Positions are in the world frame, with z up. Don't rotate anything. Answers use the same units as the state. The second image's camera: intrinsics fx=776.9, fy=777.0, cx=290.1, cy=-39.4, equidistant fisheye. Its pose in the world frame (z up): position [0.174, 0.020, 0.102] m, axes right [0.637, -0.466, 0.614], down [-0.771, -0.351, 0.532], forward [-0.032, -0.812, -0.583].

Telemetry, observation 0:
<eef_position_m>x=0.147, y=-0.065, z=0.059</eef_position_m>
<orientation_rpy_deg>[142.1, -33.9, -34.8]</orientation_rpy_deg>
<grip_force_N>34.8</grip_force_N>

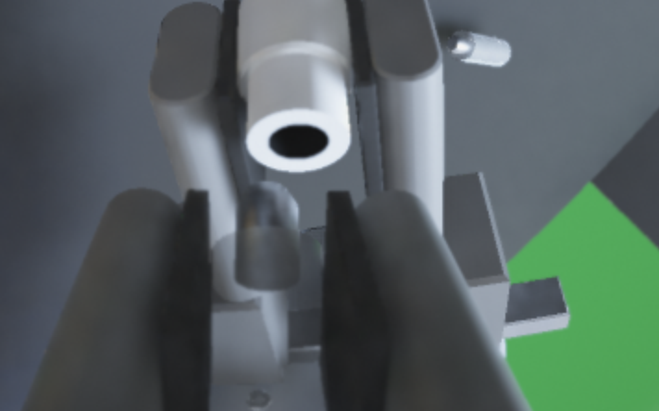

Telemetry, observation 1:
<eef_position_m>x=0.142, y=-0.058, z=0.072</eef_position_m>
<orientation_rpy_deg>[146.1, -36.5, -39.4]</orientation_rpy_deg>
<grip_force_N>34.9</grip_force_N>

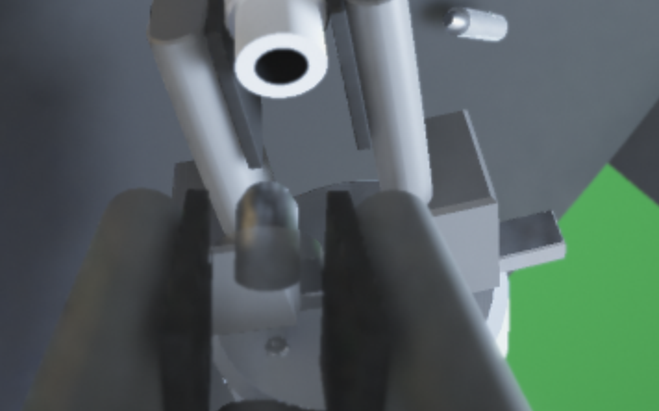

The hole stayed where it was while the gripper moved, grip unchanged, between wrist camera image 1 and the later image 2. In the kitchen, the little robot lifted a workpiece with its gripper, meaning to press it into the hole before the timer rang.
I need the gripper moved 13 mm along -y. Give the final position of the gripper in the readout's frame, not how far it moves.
x=0.142, y=-0.071, z=0.072
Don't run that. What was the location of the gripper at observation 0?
x=0.147, y=-0.065, z=0.059
